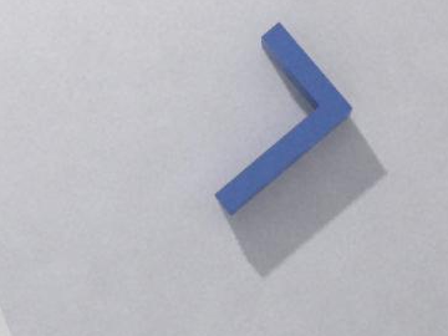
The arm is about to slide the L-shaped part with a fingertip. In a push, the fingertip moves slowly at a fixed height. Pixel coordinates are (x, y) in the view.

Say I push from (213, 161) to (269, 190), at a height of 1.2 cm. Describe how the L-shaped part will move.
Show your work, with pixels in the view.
In the view, it goes mostly right.
The center of mass is at (289, 123).
The push's line passes below the center of mass.
Pushing right, below the center of mass, turns it counterclockwise.
Answer: It slides, and turns counterclockwise by about 20° (seen from above).
